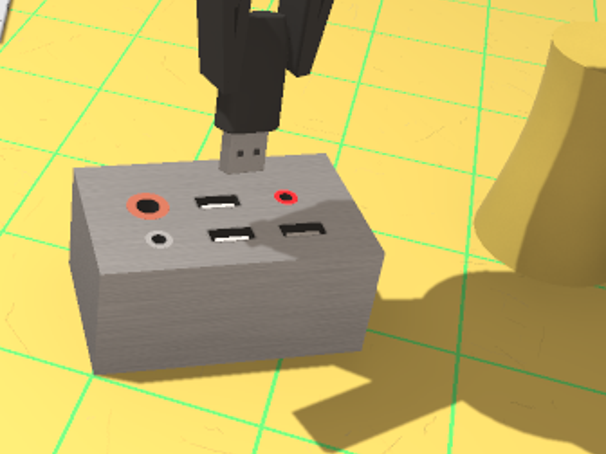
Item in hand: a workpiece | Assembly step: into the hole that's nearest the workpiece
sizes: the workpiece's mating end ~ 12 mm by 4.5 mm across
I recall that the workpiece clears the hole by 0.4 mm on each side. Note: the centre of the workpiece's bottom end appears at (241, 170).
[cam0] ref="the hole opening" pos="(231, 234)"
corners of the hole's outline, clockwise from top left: (207, 230), (250, 226), (256, 238), (211, 242)
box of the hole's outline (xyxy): [207, 226, 256, 242]
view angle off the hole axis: 52 degrees
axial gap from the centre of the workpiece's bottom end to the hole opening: 22.1 mm
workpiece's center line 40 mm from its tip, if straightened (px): (260, 40)
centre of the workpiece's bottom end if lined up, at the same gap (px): (241, 170)
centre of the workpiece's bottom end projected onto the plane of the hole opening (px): (231, 234)

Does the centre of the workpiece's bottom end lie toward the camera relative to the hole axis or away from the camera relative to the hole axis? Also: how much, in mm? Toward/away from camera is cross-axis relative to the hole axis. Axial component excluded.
away, 0.1 mm

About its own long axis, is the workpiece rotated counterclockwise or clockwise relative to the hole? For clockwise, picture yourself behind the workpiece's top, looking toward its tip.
counterclockwise

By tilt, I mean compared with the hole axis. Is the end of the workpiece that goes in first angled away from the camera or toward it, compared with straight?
toward

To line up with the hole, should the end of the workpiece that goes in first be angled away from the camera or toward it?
away

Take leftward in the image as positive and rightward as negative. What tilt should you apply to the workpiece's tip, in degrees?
2°

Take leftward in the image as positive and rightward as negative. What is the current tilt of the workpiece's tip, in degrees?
-2°
